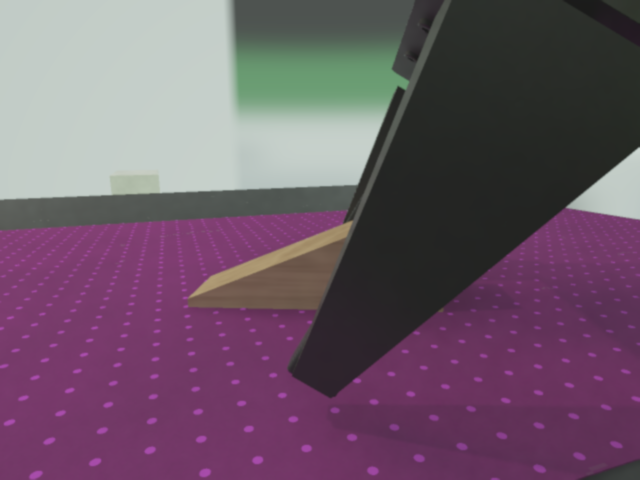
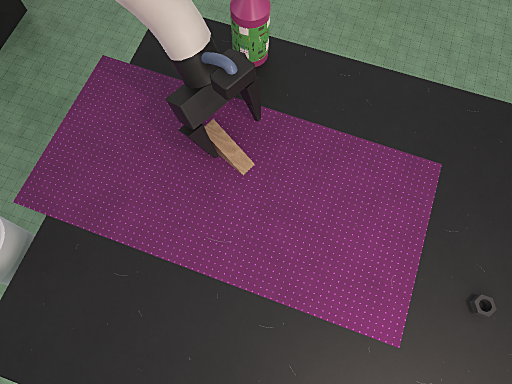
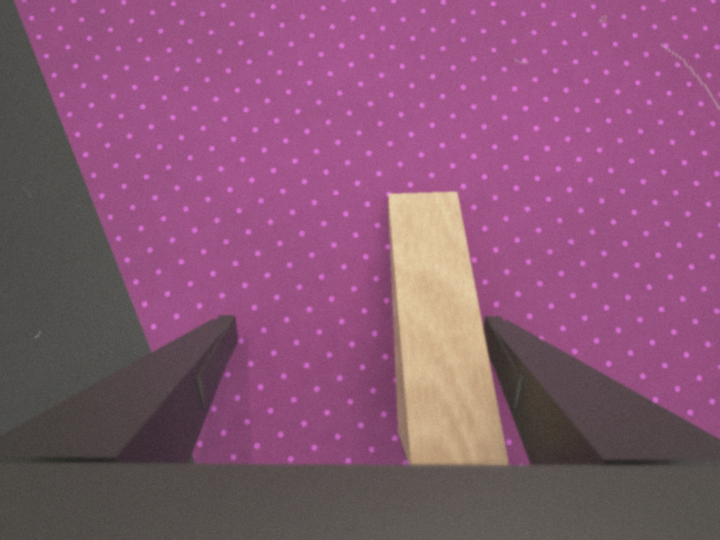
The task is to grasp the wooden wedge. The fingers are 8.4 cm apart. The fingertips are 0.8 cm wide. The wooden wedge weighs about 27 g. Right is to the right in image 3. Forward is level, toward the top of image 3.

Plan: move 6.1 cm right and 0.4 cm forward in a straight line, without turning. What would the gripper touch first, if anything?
The wooden wedge
